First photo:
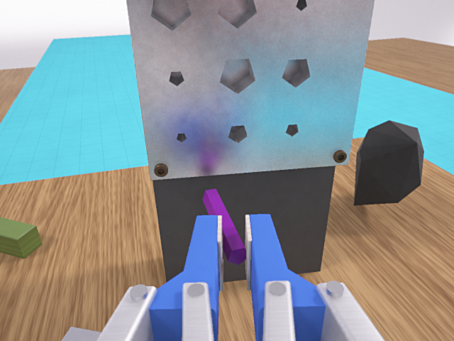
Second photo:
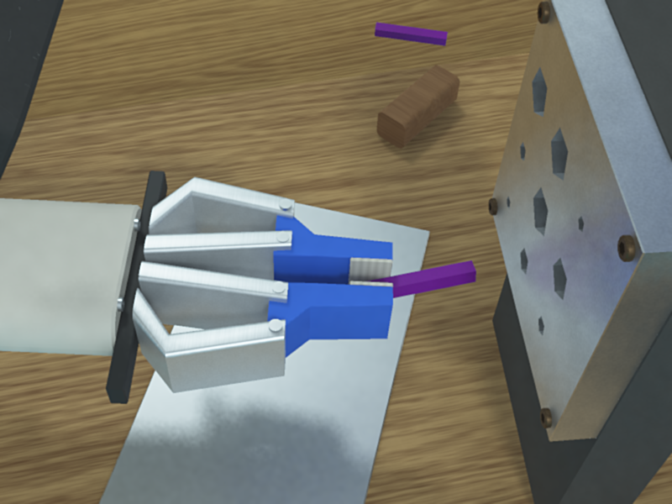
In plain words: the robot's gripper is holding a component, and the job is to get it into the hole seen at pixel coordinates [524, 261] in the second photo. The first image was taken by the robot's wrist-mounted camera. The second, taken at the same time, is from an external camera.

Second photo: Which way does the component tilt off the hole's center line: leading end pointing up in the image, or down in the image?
Up

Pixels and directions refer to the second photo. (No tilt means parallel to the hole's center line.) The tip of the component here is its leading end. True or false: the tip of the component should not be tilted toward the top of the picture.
True

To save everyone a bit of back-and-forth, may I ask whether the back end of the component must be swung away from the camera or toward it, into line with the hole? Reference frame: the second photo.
Away

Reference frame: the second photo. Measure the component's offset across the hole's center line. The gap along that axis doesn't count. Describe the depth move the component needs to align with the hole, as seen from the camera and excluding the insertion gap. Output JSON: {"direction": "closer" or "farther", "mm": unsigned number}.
{"direction": "closer", "mm": 28}
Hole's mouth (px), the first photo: (237, 133)
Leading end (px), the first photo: (210, 195)
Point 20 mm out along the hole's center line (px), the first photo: (245, 152)
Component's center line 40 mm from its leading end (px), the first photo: (237, 254)
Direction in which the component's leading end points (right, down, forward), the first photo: [-0.28, -0.46, 0.84]
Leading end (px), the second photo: (472, 271)
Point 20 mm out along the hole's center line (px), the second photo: (465, 264)
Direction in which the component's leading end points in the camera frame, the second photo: [0.97, -0.19, 0.16]
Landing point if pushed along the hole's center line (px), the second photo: (502, 269)
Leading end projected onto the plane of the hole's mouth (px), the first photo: (208, 183)

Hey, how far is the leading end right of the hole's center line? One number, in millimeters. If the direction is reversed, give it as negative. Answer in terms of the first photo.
-19

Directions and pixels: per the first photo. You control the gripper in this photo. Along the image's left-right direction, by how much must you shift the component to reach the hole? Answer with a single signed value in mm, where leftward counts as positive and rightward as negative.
-19 mm
